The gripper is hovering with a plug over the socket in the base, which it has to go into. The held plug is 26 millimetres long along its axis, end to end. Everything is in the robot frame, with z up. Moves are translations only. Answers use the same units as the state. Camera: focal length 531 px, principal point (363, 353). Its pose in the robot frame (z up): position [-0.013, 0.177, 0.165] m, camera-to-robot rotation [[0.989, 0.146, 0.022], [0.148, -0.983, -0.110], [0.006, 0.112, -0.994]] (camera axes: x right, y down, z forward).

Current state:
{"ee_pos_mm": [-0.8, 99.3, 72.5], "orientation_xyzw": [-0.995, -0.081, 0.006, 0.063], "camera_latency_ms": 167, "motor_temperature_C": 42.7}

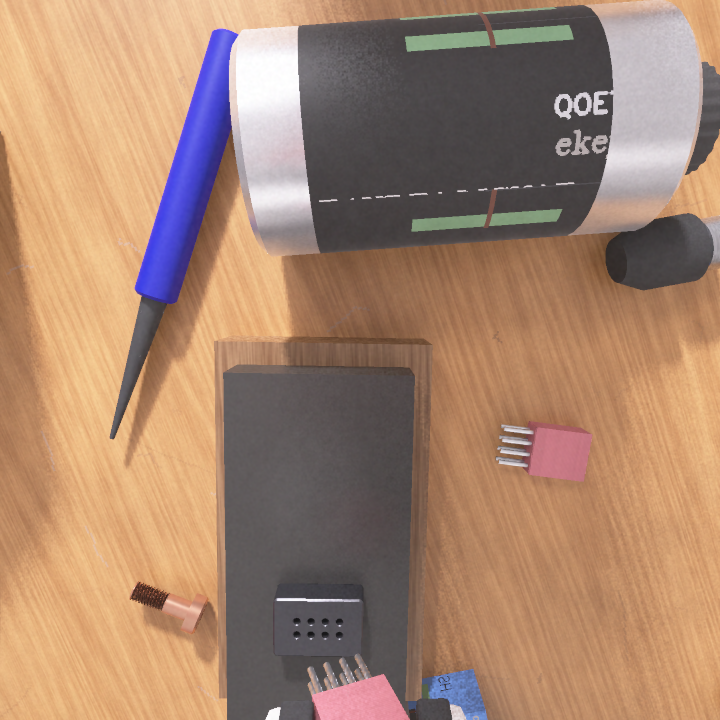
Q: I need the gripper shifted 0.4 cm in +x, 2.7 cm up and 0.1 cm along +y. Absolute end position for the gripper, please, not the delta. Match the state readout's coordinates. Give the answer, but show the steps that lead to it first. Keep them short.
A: Now at [-0.8, 99.3, 72.5]
Move by [4.0, 1.0, 27.0]
x: -0.8 + 4.0 = 3.2
y: 99.3 + 1.0 = 100.3
z: 72.5 + 27.0 = 99.5
Answer: [3.2, 100.3, 99.5]
